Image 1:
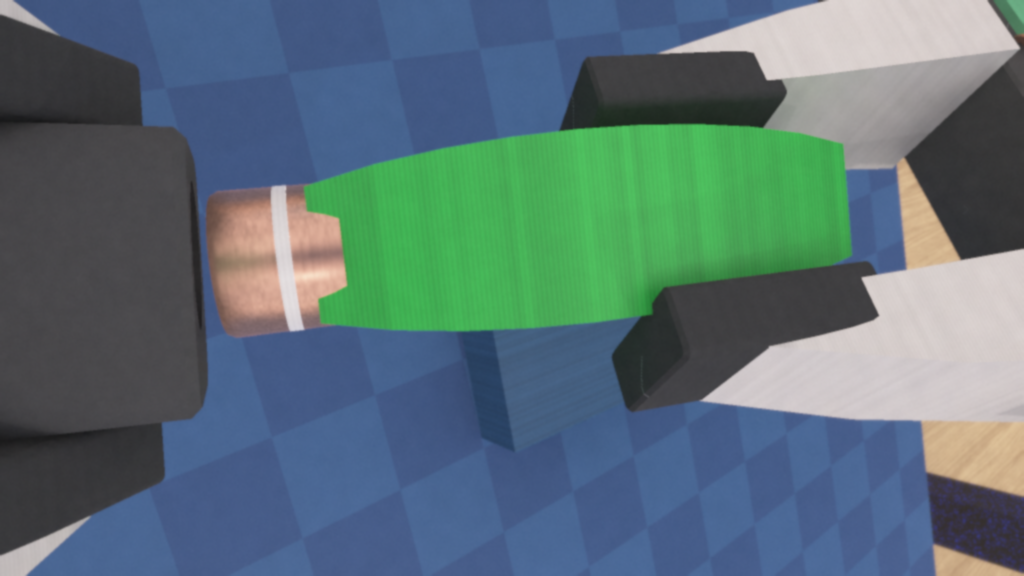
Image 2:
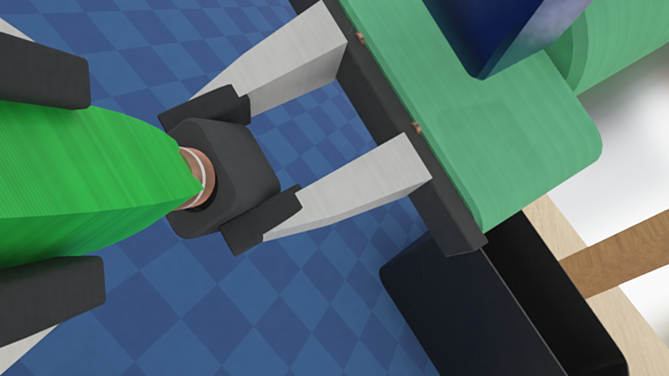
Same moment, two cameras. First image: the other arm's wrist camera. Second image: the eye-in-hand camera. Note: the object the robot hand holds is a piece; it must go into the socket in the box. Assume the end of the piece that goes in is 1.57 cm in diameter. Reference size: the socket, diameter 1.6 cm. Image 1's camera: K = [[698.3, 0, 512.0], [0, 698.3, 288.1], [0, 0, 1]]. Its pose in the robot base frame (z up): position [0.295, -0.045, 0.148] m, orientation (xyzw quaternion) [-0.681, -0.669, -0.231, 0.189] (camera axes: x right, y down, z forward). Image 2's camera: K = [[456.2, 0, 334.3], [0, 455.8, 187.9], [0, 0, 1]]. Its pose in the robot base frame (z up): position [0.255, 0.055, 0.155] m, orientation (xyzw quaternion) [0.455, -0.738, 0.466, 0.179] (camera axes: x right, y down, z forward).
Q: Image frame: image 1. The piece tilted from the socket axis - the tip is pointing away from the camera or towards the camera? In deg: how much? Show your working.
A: If it were straight, the piece would be seen about 89° from end-on
It's seen about 82° from end-on
Its back end leans 89 - 82 = 7° towards the camera, so its tip points away from the camera
Final answer: Away, 7°

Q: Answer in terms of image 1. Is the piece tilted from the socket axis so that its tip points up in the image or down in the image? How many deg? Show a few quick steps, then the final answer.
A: Tip at (221, 265)
50 mm back along its center line: (651, 221)
If it were straight, that would be at (628, 249)
The difference has a component of 27.0 px up in the image
At about 7.81 px/mm, that's 27.0 / 7.81 = 3.5 mm
Its back end leans asin(3.5 / 50) = 4° that way, so its tip points down in the image
Final answer: Down, 4°

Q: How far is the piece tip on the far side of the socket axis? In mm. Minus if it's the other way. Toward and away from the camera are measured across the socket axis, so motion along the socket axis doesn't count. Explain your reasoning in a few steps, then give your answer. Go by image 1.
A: Image 1: tip at (221, 265), socket at (196, 256)
Image 2: tip at (188, 177), socket at (192, 183)
Let g be the gap along the axis, d the offset away from image 1's camera, and s the offset downward in image 1
s ≈ 1.1 mm
In image 1 it looks 2.3 mm out along the axis: 1.0 g + 0.04 d = 2.3
In image 2 it looks 0.9 mm out along the axis: 0.59 g + 0.71 d + 0.38 s = 0.9
Solving: g = 2.4 mm, d = -1.3 mm
Final answer: -1.3
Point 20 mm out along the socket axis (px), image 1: (382, 249)
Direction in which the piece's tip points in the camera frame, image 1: [-0.96, 0.12, -0.24]
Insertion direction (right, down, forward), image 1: [-0.93, 0.05, -0.37]
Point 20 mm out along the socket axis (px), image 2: (138, 187)
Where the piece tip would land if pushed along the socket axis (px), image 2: (194, 177)
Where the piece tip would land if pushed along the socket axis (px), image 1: (196, 266)
